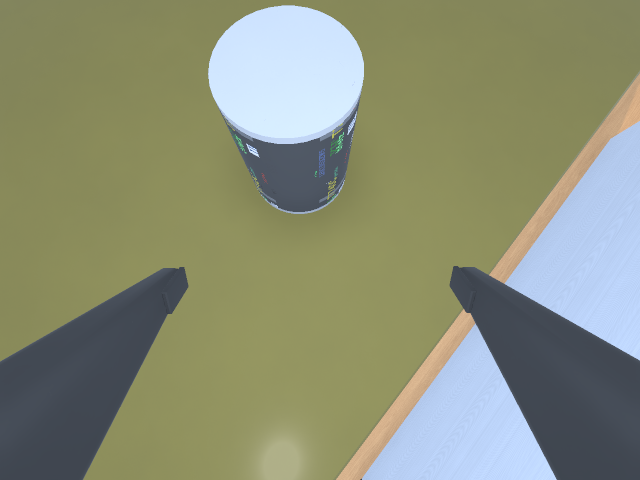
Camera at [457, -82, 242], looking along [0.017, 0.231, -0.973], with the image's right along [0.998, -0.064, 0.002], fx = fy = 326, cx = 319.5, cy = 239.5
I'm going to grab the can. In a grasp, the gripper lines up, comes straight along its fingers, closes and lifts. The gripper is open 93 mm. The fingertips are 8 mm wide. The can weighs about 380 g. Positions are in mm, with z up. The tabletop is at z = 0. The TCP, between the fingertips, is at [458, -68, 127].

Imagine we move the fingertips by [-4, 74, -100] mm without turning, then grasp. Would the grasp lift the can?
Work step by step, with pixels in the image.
Open fingertips: [240, 189] and [372, 188]
Their height above the table: 27 mm
Way in: clear.
The fingers overlap it by 20 mm from their tips.
They meet a corner or a slope.
That's too steep for friction to hold.
Answer: No
